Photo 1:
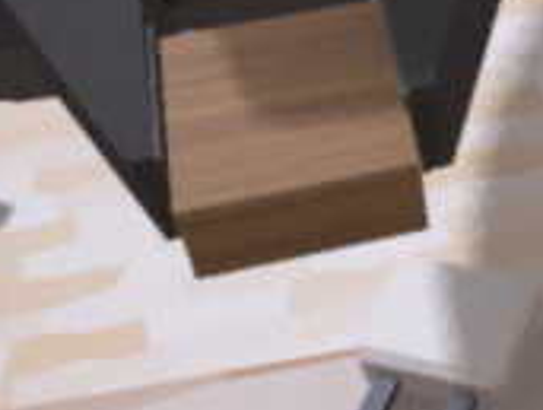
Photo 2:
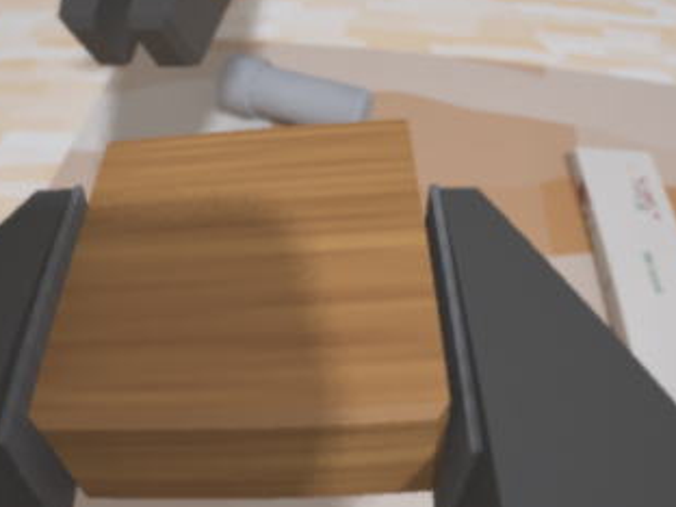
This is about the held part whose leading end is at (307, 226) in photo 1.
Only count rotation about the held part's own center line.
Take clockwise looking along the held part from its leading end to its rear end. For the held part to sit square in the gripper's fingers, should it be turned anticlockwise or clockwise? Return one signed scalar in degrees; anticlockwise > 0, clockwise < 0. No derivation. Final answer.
4.9
